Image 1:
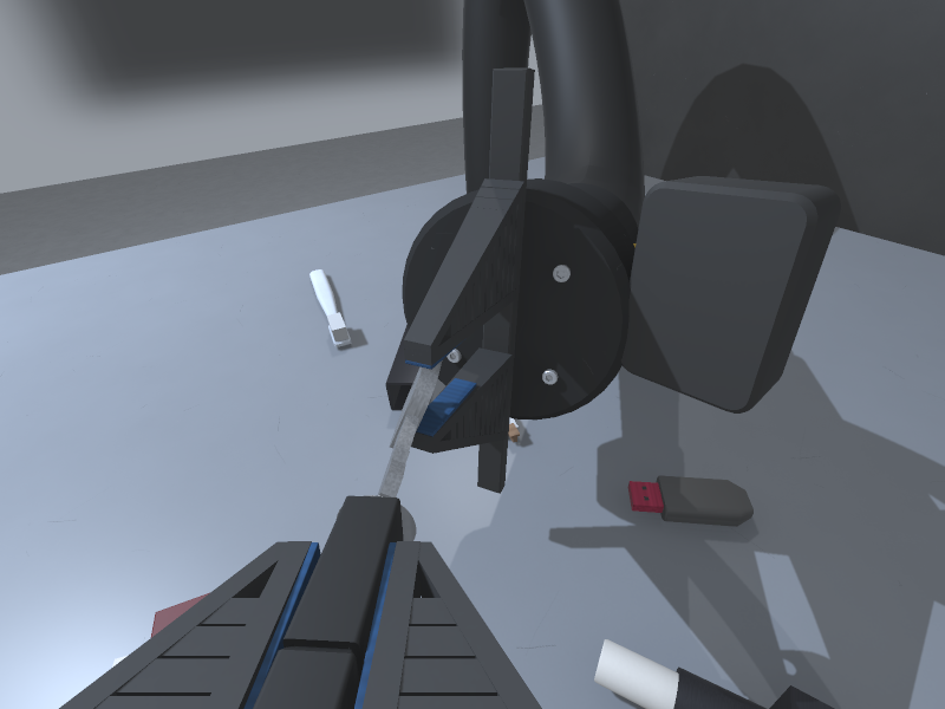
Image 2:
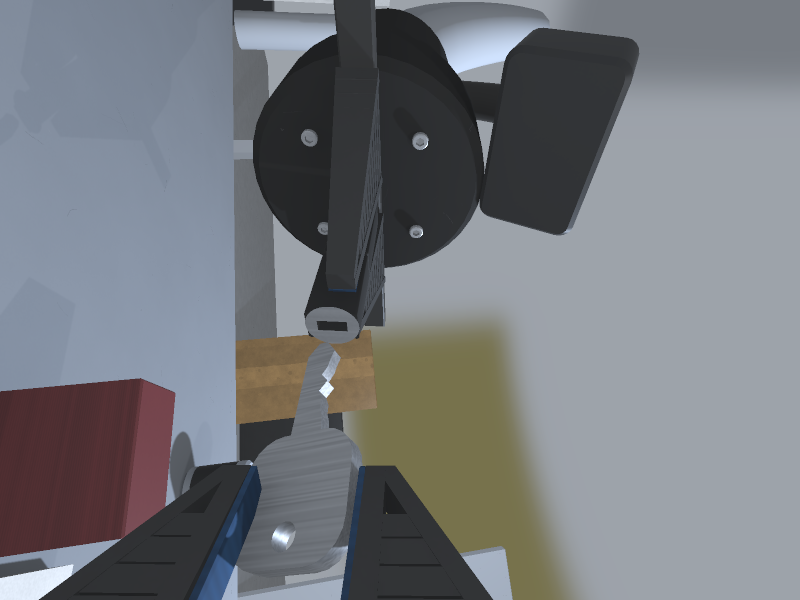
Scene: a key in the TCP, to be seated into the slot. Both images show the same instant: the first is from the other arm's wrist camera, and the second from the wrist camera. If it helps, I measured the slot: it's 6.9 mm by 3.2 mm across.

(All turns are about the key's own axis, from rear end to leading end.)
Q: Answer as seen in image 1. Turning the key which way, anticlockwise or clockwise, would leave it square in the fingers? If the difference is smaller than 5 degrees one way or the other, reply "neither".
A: anticlockwise

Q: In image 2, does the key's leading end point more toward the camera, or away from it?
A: away

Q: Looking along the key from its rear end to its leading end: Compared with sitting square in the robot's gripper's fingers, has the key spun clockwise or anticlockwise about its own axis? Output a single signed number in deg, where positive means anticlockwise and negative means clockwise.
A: 22
